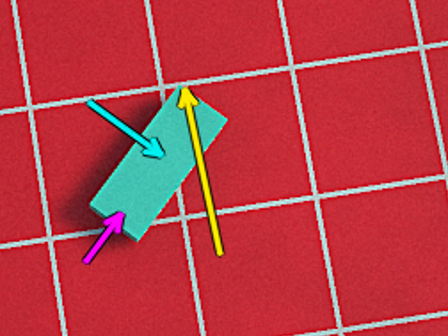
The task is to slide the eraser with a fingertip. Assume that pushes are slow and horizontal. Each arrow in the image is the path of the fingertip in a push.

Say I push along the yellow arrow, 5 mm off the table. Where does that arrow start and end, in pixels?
From (220, 253) to (185, 90)

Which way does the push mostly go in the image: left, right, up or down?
up

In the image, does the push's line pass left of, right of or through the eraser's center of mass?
Right of it

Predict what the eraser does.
It slides, and turns counterclockwise by about 30° (seen from above).
